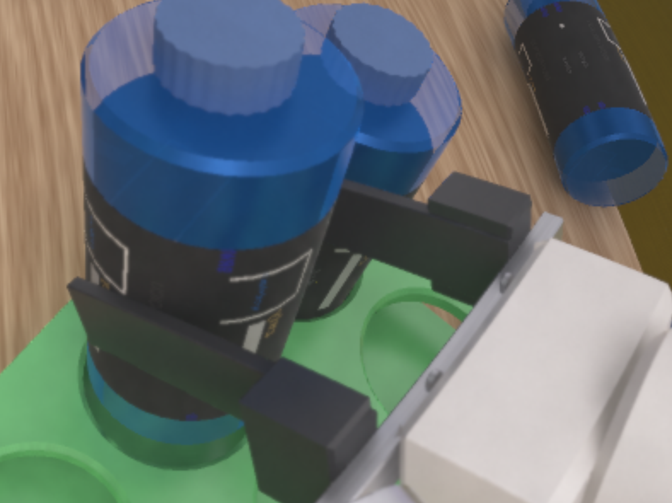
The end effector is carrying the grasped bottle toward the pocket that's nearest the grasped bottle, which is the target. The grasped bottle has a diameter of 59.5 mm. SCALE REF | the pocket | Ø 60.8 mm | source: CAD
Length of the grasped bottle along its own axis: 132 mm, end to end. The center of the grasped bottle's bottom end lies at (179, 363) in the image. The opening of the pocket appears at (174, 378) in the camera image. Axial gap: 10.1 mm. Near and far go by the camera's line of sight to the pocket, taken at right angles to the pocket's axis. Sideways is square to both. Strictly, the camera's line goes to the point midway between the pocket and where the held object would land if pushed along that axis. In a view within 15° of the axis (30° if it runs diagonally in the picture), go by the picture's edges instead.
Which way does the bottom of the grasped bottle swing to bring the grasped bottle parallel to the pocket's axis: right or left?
Left
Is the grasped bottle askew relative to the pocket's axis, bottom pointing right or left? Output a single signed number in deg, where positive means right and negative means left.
+7
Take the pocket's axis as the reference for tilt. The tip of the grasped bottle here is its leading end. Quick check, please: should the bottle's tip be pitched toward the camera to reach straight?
No
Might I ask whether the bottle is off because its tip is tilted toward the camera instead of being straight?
Yes
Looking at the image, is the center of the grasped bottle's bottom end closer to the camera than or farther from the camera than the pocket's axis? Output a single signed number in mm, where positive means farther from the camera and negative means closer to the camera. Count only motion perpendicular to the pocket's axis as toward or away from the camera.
+0.4
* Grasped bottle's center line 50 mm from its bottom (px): (195, 270)
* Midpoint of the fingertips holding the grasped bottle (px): (164, 241)
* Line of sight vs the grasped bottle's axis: 31°
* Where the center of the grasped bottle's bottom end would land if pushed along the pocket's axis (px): (173, 376)
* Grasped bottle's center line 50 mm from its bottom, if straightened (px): (212, 284)
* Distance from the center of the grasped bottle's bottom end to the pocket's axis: 0.5 mm
